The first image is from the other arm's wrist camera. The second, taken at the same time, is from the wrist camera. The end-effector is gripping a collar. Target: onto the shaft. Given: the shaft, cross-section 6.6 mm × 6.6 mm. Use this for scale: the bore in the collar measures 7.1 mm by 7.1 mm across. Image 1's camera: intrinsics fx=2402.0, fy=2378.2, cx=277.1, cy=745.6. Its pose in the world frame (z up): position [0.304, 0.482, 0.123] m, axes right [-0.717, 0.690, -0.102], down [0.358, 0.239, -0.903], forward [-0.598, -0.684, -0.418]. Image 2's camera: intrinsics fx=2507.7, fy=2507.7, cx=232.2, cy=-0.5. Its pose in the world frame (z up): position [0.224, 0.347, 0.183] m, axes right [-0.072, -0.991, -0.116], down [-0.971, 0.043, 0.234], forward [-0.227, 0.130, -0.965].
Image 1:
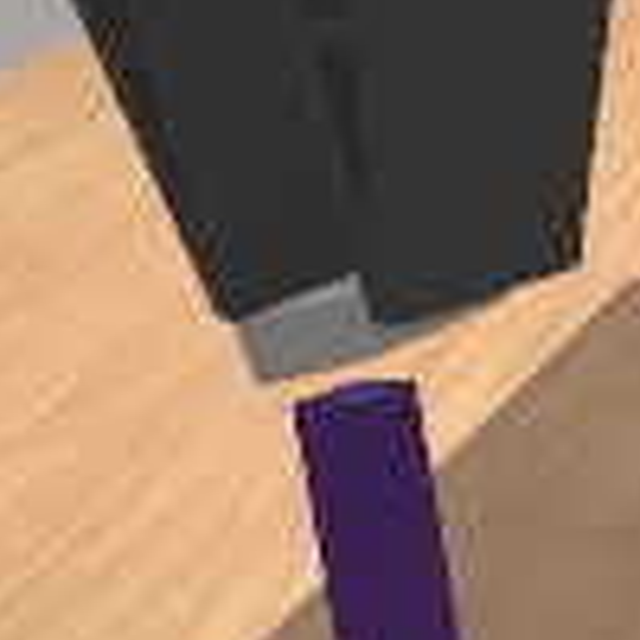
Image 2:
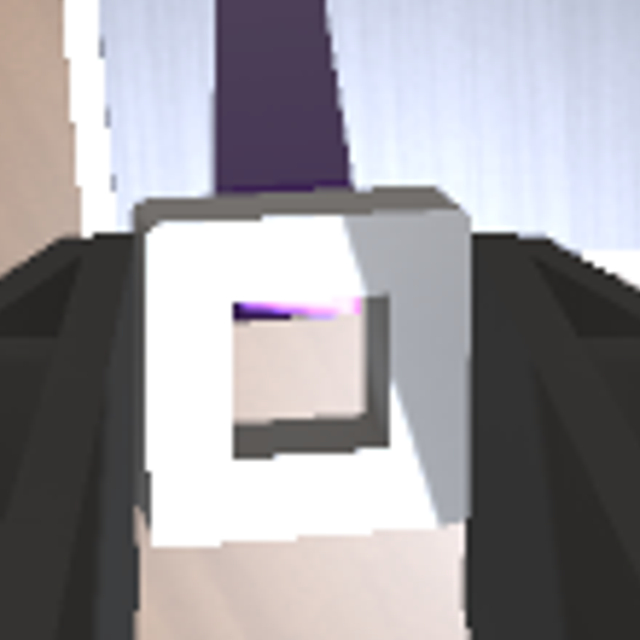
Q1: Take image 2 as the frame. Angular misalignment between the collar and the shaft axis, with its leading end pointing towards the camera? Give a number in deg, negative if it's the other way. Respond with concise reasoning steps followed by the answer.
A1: Leading end at (287, 344)
10 mm back along its center line: (337, 413)
If it were straight, that would be at (293, 431)
The difference has a component of 13.3 px nearer to the camera
At about 22.41 px/mm, that's 13.3 / 22.41 = 0.6 mm
Its back end leans asin(0.6 / 10) = 3° that way, so its leading end points further from the camera
Final answer: -3
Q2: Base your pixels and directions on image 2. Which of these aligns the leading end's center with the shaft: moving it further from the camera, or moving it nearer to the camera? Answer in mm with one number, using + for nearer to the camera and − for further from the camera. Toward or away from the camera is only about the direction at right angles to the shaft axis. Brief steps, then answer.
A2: Image 2: leading end at (287, 344), shaft at (286, 251)
Image 1: leading end at (382, 343), shaft at (353, 392)
Let g be the gap along the axis, d the offset away from image 2's camera, and s the offset to the right in image 2
s ≈ -0.2 mm
In image 2 it looks 4.2 mm out along the axis: 0.32 g + 0.95 d = 4.2
In image 1 it looks 3.2 mm out along the axis: 0.98 g + 0.14 d + 0.15 s = 3.2
Solving: g = 2.8 mm, d = 3.5 mm
Final answer: 3.5
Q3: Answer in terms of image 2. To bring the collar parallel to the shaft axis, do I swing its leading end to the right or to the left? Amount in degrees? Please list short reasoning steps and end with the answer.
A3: Leading end at (287, 344)
10 mm back along its center line: (337, 413)
If it were straight, that would be at (293, 431)
The difference has a component of 45.7 px to the right
At about 23.97 px/mm, that's 45.7 / 23.97 = 1.9 mm
Its back end leans asin(1.9 / 10) = 11° that way, so its leading end points to the left
Final answer: Right, 11 degrees
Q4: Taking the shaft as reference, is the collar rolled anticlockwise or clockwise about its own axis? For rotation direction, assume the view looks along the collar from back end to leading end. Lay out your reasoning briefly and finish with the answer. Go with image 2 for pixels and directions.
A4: Across its leading end, its midline runs from (131, 354) to (440, 335)
Matched to the shaft, that would run from (132, 365) to (440, 324)
So it's rolled about 4° clockwise
Final answer: Clockwise
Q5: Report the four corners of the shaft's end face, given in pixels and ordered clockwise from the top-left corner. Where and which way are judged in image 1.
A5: (291, 403), (353, 379), (416, 381), (353, 406)
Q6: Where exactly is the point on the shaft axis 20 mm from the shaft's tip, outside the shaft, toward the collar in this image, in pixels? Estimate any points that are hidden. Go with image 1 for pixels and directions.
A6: (305, 117)
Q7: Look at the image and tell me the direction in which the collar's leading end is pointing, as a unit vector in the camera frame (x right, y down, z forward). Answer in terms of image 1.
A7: [0.35, 0.91, 0.22]
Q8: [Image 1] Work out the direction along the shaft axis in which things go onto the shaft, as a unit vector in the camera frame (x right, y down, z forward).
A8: [0.18, 0.92, 0.34]
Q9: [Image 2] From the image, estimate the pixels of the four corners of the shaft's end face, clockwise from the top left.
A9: (210, 189), (353, 179), (361, 313), (221, 323)
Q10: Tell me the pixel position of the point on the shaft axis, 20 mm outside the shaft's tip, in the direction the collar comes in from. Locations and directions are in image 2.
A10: (297, 420)
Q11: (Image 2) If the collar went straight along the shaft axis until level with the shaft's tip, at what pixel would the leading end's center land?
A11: (286, 322)
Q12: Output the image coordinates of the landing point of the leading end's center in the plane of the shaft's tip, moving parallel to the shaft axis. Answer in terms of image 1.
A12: (389, 380)
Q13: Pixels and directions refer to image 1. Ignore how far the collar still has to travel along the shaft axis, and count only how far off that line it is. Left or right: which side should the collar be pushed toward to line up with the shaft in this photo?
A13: left
